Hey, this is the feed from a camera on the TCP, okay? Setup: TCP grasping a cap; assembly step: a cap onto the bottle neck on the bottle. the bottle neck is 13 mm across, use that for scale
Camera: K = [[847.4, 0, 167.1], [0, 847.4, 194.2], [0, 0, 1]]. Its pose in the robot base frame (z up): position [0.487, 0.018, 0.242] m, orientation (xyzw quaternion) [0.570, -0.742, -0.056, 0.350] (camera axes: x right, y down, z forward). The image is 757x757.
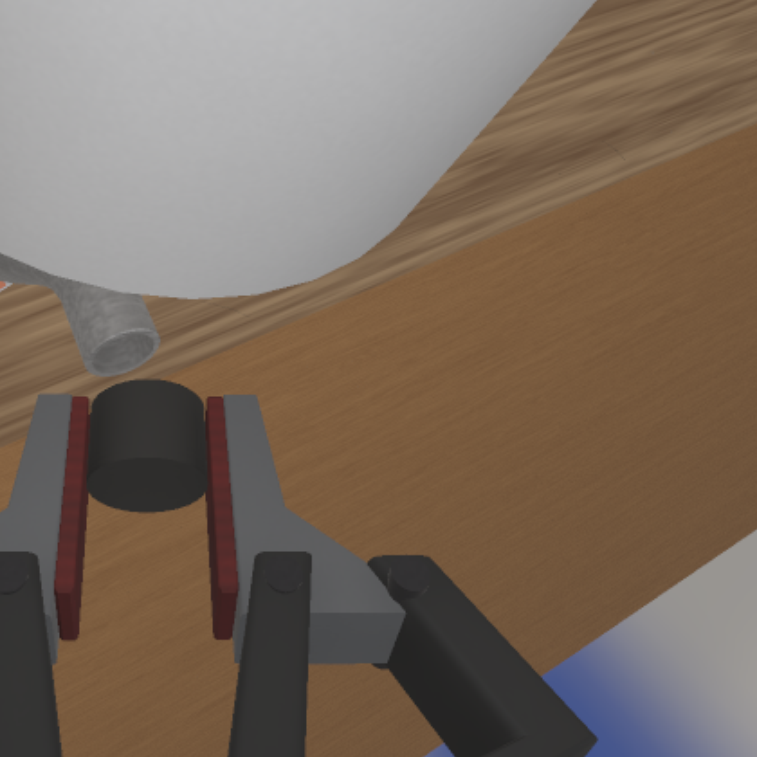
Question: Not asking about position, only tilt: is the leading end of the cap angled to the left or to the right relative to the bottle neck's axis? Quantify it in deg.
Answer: 20° right

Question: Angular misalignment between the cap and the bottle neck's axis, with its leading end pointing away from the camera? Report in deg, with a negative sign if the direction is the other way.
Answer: 7

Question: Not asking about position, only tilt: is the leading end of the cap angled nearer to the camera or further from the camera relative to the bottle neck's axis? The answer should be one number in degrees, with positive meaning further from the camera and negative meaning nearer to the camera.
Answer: 7

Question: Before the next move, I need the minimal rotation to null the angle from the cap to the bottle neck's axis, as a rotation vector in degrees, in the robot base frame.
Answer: [20, -4, 6]

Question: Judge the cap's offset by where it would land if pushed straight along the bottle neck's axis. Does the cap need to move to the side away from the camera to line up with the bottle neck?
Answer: Yes

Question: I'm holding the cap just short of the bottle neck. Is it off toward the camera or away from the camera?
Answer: It's off toward the camera.
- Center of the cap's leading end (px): [147, 408]
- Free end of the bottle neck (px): [123, 354]
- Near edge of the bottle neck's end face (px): [115, 335]
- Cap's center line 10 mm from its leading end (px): [147, 469]
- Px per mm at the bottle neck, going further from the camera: 3.0
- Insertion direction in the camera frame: [-0.36, -0.71, 0.60]
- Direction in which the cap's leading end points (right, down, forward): [-0.01, -0.71, 0.70]

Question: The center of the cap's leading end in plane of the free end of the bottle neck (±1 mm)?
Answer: No
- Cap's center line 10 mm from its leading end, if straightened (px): [171, 467]
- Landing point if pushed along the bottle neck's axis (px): [123, 348]
